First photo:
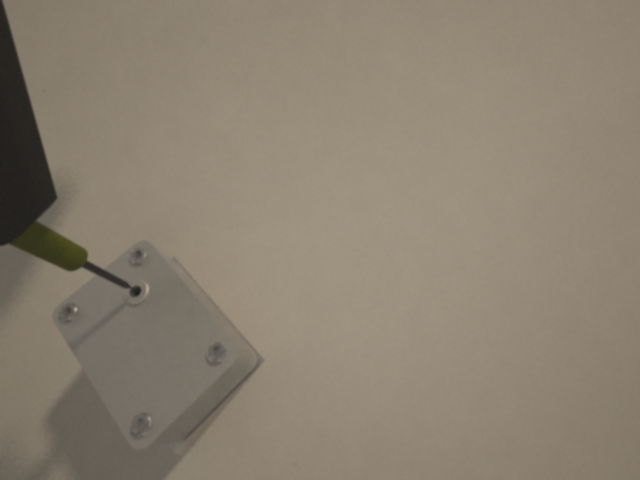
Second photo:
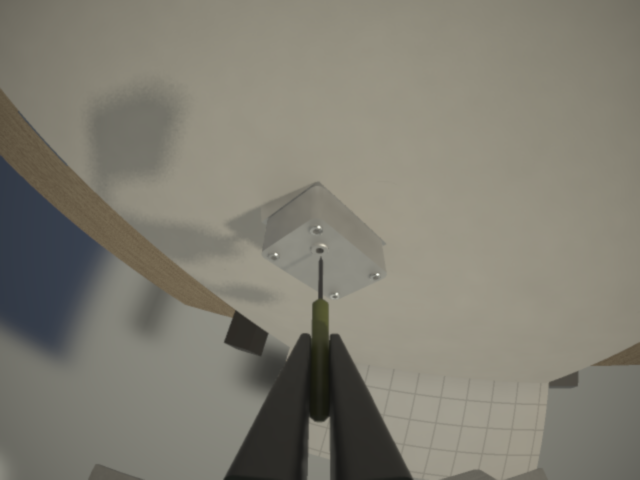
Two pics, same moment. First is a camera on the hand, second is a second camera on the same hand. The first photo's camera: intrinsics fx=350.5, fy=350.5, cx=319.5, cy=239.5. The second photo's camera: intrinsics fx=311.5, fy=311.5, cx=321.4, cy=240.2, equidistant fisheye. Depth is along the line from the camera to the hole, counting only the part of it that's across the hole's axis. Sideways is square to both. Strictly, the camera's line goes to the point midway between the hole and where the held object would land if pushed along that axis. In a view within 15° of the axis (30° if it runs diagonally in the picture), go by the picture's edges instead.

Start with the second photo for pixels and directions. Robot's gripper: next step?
It's lined up and straight, so push it straight in.
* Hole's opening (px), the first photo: [135, 291]
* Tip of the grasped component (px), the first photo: [131, 288]
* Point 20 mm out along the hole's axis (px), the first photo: [94, 270]
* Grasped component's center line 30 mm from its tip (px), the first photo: [59, 250]
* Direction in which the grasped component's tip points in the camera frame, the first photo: [0.08, 0.42, 0.90]
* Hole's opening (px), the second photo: [319, 250]
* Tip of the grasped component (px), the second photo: [320, 256]
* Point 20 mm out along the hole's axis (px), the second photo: [319, 287]
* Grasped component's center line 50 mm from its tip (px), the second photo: [319, 363]
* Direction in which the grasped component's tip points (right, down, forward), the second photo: [0.01, -0.74, 0.68]
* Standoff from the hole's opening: 3 mm
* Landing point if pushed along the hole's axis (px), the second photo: [321, 250]
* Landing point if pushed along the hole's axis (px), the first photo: [137, 291]
